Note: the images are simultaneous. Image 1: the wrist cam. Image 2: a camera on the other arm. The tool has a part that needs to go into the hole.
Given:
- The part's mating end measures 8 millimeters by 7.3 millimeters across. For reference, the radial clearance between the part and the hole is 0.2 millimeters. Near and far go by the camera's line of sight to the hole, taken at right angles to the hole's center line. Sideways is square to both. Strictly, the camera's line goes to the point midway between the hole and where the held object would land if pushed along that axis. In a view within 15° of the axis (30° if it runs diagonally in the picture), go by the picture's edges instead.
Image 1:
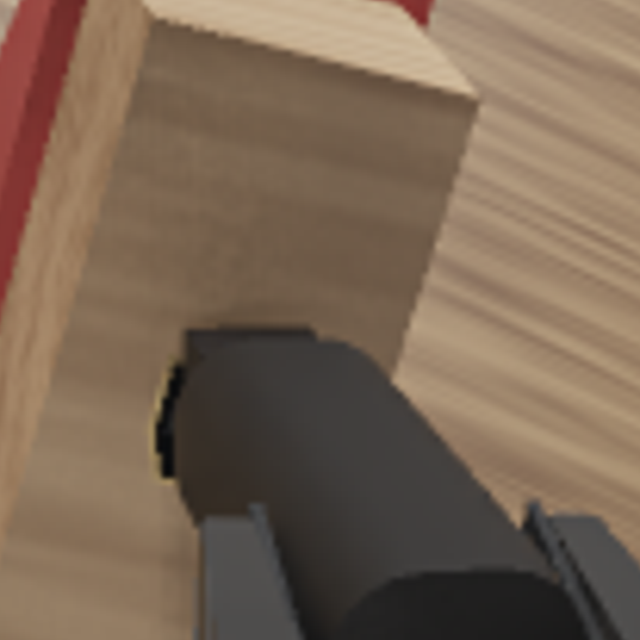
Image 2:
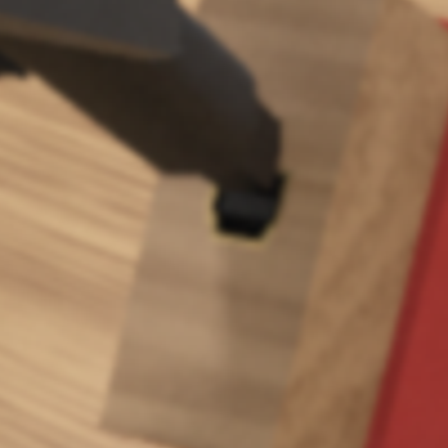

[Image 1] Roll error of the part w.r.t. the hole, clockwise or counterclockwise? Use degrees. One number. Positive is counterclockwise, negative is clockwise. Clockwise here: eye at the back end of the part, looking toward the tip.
14.2

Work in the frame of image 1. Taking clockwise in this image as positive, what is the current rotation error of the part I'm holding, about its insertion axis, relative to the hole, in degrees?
-14.2°

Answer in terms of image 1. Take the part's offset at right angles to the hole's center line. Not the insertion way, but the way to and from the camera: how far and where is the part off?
3.4 mm too close to the camera

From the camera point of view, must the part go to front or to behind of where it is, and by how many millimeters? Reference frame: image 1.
To behind, 3.4 mm

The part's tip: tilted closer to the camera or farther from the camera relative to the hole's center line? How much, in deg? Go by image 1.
4.5° farther

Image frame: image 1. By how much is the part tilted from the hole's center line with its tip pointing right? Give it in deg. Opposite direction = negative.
-3.5

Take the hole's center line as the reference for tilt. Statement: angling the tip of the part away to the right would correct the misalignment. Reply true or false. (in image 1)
true
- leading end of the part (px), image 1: (244, 381)
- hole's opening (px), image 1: (219, 431)
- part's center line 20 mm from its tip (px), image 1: (310, 477)
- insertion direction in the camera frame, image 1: [0.00, -0.38, 0.92]
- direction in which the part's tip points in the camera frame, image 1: [-0.03, -0.29, 0.96]
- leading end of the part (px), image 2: (248, 159)
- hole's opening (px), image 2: (246, 203)
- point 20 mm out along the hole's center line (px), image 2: (161, 158)
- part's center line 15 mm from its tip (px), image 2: (189, 108)
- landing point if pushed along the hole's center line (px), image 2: (256, 163)
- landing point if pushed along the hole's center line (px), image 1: (239, 370)

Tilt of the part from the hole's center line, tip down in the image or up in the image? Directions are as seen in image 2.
down

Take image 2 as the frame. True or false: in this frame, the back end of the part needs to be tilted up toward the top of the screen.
False
